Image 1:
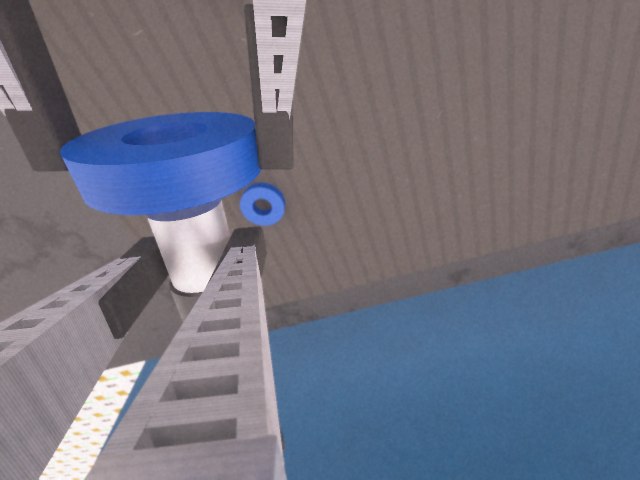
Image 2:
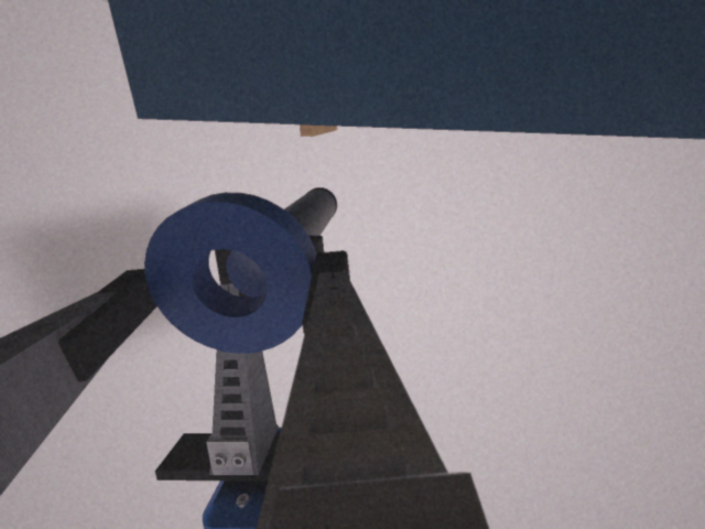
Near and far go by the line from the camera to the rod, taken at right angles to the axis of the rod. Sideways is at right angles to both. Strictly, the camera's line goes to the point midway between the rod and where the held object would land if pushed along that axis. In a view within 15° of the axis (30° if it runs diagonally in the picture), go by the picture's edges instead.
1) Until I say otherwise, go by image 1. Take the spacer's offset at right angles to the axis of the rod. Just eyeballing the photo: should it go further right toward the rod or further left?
It should go further left.

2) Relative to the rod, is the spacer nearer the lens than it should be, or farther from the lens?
Farther

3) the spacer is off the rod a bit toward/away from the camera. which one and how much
away, 4 mm

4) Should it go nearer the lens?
Yes

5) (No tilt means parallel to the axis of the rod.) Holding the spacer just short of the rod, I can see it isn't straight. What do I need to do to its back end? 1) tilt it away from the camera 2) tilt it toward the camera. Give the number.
1
